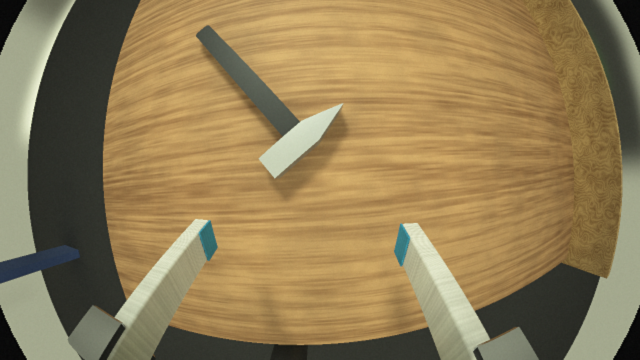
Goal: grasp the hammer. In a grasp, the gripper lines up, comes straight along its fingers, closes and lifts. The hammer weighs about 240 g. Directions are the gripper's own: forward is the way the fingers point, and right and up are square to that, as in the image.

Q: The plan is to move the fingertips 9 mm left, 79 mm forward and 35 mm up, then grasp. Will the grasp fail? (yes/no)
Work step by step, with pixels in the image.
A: Open fingertips: (238, 148) and (362, 147)
Their height above the table: 7 mm
Way in: clear.
The fingers overlap it by 18 mm from their tips.
Width at the pads: 48 mm
Once gripped, the pads press on it head-on.
Weight: about 240 g
Center of mass: (290, 133)
The pads can hold that.
Answer: no

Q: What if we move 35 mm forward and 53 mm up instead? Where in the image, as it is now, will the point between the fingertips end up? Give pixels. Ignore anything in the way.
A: (304, 133)

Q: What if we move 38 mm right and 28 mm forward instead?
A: (362, 215)

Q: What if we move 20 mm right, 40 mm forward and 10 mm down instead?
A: (334, 218)
